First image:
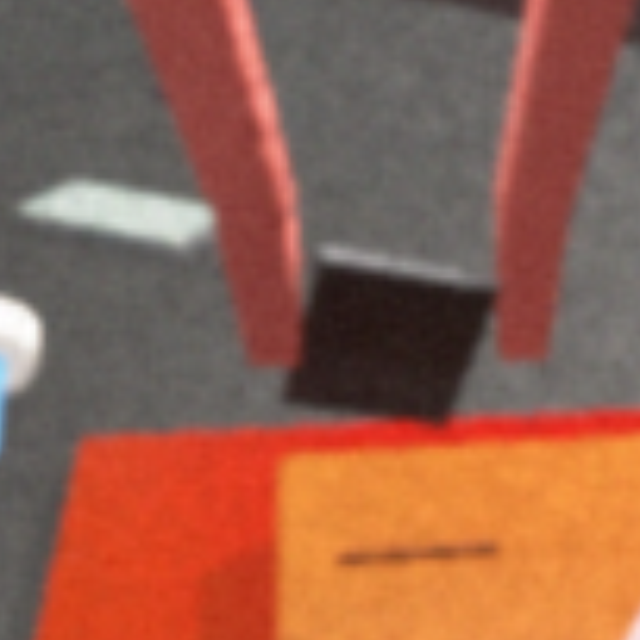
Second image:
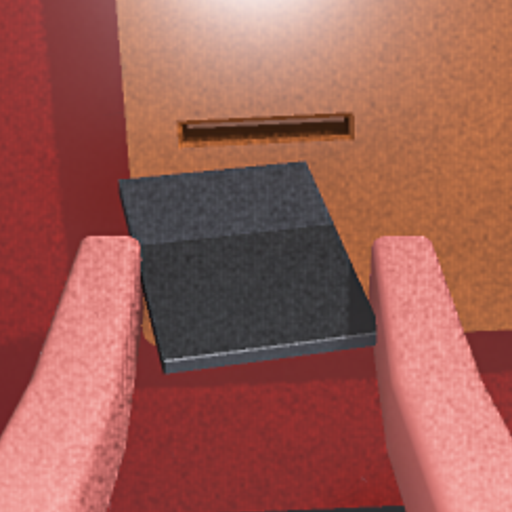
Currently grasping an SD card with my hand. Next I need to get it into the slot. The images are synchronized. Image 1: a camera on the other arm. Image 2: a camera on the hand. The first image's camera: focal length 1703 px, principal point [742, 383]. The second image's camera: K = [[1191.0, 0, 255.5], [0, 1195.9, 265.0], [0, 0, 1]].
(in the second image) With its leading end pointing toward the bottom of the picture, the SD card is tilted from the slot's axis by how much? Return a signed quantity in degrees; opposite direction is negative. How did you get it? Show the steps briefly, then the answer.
Leading end at [213, 175]
30 mm back along its center line: [270, 340]
If it were straight, that would be at [202, 238]
The difference has a component of 112.5 px toward the bottom of the picture
At about 9.13 px/mm, that's 112.5 / 9.13 = 12.3 mm
Its back end leans asin(12.3 / 30) = 24° that way, so its leading end points toward the top of the picture
So: -24
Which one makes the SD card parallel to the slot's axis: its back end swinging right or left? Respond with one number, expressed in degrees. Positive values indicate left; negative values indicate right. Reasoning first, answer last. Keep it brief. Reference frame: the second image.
Leading end at [213, 175]
30 mm back along its center line: [270, 340]
If it were straight, that would be at [202, 238]
The difference has a component of 66.2 px right
At about 9.54 px/mm, that's 66.2 / 9.54 = 6.9 mm
Its back end leans asin(6.9 / 30) = 13° that way, so its leading end points left
So: 13
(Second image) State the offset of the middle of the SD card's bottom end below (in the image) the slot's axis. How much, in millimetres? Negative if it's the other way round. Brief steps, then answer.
Leading end at [213, 175], slot at [265, 130]
Gap along the axis ≈ 25.6 mm
Pushed straight in, it lands at [219, 138]
Its miss has a component of 8.6 px toward the bottom of the picture
Scale that way ≈ 6.78 px/mm
Offset = 8.6 / 6.78 = 1.3 mm
So: 1.3
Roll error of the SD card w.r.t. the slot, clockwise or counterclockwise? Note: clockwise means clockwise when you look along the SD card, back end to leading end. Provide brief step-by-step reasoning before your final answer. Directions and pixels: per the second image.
Across its leading end, its midline runs from [118, 185] to [304, 166]
Matched to the slot, that would run from [118, 189] to [304, 162]
So it's rolled about 3° clockwise
So: Clockwise
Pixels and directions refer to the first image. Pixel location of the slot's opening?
[417, 553]
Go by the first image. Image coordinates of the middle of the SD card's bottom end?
[364, 411]
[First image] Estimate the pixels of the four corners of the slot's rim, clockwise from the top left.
[334, 554], [496, 543], [498, 552], [334, 563]
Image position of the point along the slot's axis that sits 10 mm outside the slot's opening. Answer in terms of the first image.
[415, 497]
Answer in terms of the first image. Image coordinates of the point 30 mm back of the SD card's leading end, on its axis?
[409, 278]
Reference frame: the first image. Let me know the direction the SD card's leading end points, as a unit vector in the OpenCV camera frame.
[-0.36, 0.61, 0.71]
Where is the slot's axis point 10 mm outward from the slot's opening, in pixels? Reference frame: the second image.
[266, 143]
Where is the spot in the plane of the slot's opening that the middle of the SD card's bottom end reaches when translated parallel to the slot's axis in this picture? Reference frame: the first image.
[371, 559]
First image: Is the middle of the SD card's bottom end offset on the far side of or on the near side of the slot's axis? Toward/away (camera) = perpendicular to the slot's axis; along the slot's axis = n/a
Near side
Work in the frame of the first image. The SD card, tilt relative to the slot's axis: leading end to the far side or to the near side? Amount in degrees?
Far side, 25°
